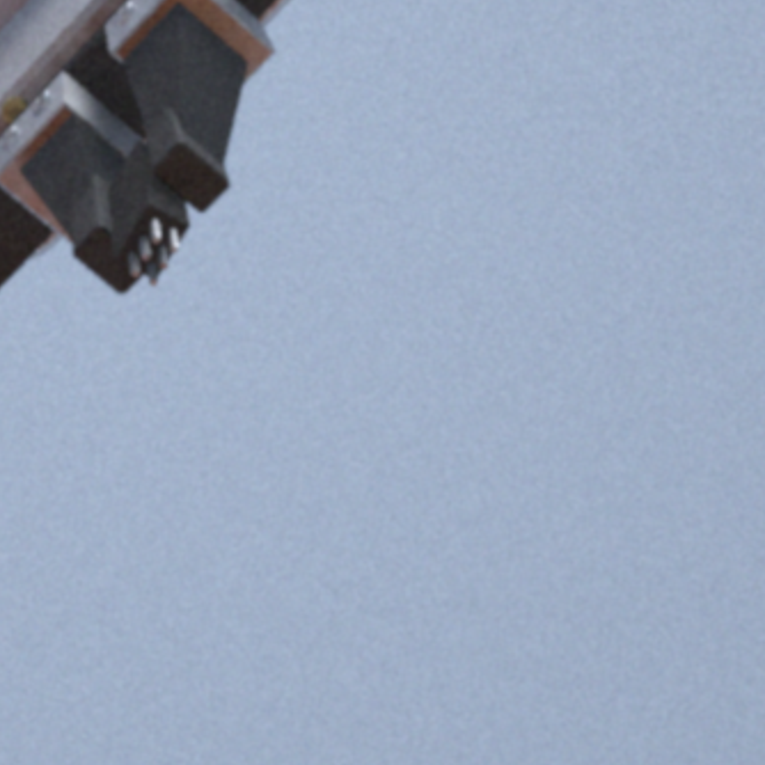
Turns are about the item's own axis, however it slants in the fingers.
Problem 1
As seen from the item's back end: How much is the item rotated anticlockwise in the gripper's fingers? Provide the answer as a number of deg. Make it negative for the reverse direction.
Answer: -13
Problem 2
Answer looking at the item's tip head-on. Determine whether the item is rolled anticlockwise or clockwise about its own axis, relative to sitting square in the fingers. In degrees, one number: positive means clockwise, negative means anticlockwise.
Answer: -13
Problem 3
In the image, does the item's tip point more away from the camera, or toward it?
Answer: toward
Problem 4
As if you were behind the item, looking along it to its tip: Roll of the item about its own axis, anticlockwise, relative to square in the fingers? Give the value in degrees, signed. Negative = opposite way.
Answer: -13
